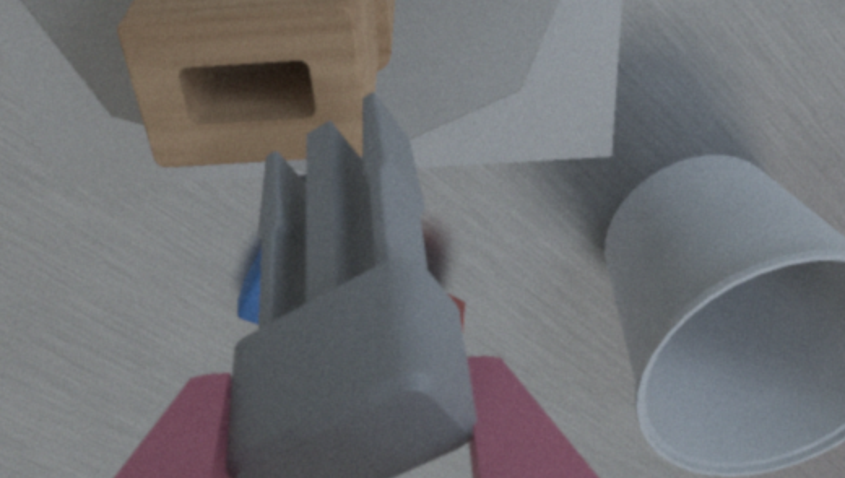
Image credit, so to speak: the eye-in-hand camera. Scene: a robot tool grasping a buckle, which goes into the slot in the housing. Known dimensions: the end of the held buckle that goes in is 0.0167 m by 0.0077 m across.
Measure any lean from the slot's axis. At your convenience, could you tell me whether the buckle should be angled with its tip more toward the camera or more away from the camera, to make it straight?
Away

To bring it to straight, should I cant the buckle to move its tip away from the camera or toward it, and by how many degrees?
Tip away from the camera, 3°

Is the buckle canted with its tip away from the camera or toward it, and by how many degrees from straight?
Tip toward the camera, 3°

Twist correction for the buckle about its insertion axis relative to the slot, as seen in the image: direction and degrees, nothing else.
clockwise 28°

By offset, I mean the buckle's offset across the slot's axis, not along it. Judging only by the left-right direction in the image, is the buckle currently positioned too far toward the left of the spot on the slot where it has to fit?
No

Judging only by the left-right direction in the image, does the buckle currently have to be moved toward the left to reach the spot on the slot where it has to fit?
Yes

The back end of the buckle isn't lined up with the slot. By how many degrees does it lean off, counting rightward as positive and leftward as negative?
+6°

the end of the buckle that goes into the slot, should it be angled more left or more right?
right

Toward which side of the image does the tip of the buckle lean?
Left

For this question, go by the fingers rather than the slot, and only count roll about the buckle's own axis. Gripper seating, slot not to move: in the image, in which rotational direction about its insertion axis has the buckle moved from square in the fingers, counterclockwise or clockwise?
Counterclockwise

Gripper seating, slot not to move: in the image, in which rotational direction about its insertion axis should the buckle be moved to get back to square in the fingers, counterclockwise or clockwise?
Clockwise

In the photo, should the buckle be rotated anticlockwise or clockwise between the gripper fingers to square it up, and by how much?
It should be rotated 30° clockwise between the fingers.

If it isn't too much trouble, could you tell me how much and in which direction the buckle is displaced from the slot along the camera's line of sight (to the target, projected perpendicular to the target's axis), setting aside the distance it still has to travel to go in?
5.8 mm toward the camera
